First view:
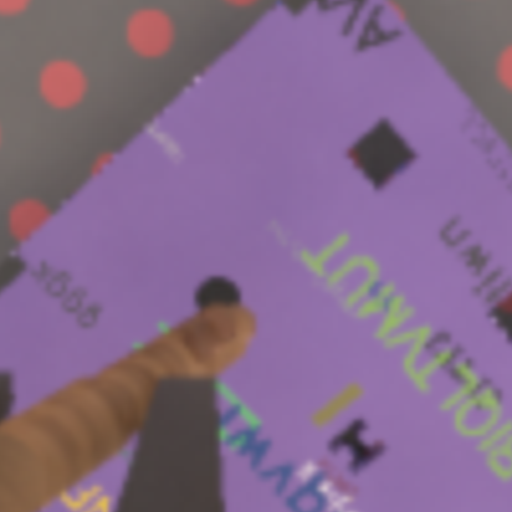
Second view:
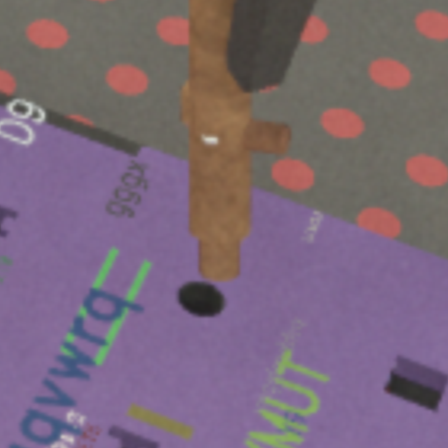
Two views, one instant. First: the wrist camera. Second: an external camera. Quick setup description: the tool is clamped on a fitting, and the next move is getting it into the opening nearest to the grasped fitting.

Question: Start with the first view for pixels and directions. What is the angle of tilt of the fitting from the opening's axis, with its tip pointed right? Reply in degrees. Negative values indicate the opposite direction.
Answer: 21
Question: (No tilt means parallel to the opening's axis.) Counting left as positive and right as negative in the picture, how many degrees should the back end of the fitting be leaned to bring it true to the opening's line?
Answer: -21°
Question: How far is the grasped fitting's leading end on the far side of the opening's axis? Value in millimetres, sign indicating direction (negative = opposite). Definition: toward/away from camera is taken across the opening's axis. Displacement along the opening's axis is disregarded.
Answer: 0.4
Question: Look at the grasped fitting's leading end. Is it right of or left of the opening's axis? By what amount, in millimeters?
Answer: 3.0 mm right
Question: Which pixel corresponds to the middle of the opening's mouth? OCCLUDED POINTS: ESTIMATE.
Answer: (218, 298)
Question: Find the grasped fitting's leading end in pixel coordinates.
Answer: (238, 322)
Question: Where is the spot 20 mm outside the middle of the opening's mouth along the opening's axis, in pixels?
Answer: (211, 343)
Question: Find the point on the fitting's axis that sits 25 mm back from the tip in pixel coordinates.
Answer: (152, 379)
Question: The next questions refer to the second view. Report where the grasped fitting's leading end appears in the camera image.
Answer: (219, 272)
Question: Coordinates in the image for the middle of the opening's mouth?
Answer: (201, 299)
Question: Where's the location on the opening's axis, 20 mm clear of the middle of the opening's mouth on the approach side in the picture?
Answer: (230, 189)
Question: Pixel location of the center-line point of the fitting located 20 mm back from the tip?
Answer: (219, 126)
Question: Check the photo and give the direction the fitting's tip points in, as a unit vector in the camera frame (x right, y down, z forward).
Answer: [0.07, 0.93, 0.36]
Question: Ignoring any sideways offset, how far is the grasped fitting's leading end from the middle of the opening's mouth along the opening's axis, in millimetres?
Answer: 8.4 mm
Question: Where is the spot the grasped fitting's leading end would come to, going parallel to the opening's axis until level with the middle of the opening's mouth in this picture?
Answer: (207, 317)
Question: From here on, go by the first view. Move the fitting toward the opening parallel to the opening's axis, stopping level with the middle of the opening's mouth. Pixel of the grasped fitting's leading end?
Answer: (240, 305)
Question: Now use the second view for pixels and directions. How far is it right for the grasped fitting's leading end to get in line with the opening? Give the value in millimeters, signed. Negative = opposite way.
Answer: -1.3
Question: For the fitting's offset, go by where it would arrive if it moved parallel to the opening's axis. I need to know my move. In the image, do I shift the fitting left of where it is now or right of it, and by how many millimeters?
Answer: Left of it, 1.3 mm
